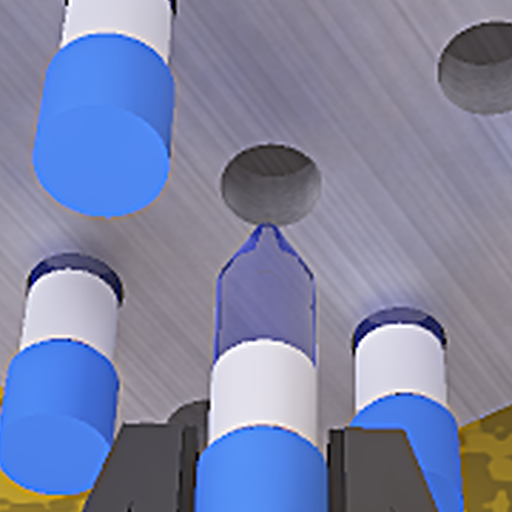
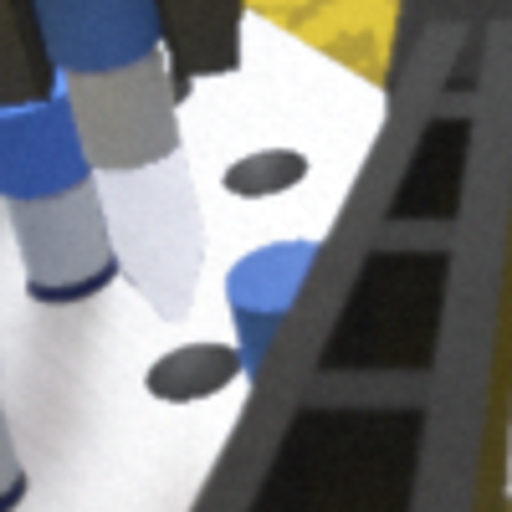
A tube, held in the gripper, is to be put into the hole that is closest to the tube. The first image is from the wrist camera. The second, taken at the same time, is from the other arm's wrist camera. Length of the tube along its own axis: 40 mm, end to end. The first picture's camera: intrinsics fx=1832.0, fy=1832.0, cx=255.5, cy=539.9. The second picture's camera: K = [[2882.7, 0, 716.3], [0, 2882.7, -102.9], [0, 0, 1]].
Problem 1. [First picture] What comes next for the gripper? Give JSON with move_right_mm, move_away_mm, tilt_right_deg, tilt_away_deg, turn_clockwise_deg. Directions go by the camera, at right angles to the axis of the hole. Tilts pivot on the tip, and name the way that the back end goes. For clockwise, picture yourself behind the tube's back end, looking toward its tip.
{"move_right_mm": 0.3, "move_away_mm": -0.2, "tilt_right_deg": 0, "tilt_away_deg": 0, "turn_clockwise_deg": 0}
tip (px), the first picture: (267, 232)
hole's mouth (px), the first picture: (271, 186)
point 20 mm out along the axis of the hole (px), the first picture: (268, 332)
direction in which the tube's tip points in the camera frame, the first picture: [0.02, -0.74, 0.67]
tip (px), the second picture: (177, 319)
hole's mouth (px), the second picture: (193, 371)
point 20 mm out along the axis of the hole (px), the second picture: (149, 194)
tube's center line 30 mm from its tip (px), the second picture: (108, 41)
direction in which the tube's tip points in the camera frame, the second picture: [0.11, 0.87, 0.48]
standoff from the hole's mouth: 6.3 mm
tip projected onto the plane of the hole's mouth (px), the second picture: (190, 373)
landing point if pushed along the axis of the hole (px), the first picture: (268, 188)
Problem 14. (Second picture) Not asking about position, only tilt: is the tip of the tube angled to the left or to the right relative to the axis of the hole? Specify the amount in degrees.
0°
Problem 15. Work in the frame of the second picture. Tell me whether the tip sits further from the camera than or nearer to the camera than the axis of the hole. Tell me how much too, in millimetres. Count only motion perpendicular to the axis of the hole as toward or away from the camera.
nearer, 0.2 mm
